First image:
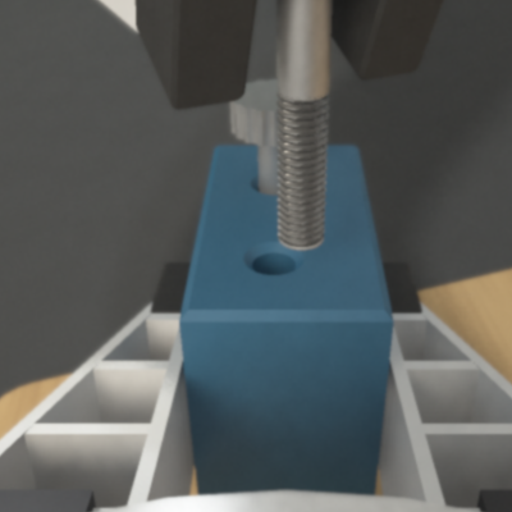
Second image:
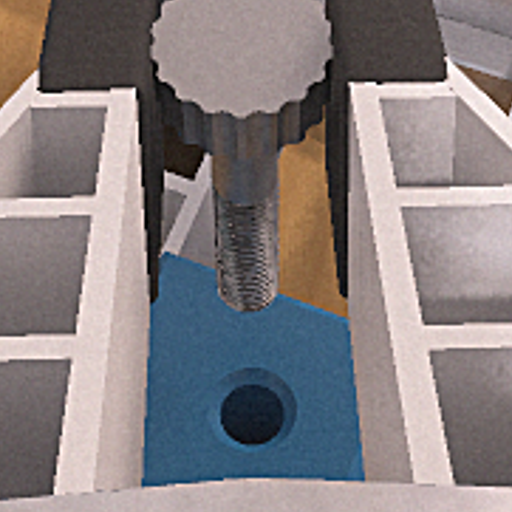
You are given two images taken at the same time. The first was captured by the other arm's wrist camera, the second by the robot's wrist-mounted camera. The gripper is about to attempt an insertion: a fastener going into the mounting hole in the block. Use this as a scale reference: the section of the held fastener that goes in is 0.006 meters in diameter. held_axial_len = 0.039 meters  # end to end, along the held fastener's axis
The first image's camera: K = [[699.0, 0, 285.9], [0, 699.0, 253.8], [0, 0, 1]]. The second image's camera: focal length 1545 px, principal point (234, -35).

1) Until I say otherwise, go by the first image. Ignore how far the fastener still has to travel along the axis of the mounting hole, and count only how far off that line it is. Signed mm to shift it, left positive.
3.6 mm

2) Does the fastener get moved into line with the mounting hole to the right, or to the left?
left

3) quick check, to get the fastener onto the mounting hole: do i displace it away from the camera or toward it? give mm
away from the camera, 8.0 mm

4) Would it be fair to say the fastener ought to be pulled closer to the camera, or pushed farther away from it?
pushed
